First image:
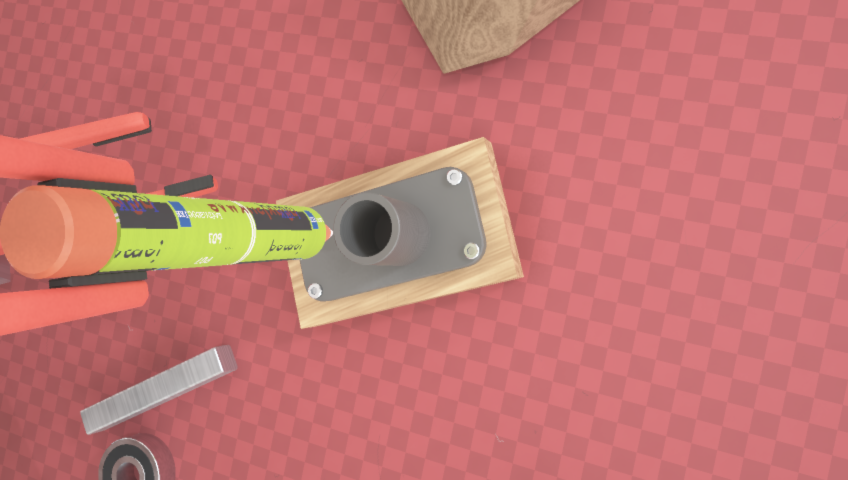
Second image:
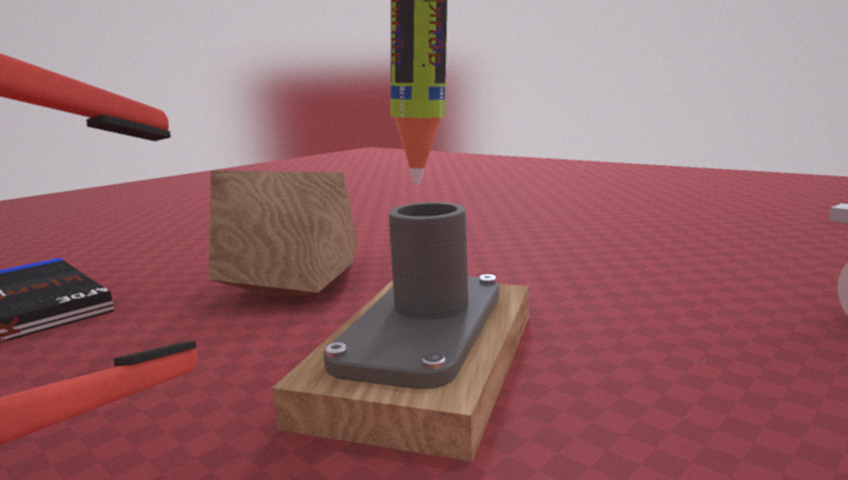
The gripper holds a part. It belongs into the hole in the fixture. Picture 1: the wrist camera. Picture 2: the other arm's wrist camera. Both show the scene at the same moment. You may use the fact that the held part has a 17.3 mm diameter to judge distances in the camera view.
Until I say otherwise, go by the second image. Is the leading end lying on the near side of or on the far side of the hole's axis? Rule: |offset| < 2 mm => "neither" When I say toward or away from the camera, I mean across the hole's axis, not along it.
near side

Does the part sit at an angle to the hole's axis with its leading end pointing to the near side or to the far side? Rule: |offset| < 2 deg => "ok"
ok

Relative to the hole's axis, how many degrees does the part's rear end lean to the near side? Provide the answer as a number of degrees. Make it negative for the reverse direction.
0.4

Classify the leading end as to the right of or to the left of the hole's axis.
left

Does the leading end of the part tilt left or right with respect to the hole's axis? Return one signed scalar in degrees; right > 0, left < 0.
-3.5
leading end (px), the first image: (330, 232)
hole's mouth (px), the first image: (365, 228)
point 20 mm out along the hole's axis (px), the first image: (341, 224)
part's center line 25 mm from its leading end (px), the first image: (297, 232)
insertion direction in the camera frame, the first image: [0.32, 0.06, 0.94]
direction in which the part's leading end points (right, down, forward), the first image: [0.30, 0.00, 0.95]
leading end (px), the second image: (416, 184)
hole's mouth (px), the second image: (427, 209)
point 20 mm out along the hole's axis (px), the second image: (424, 151)
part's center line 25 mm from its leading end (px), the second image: (417, 106)
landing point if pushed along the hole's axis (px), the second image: (418, 215)
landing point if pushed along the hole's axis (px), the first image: (343, 234)

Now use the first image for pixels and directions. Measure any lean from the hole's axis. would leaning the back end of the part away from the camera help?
yes

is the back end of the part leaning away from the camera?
no
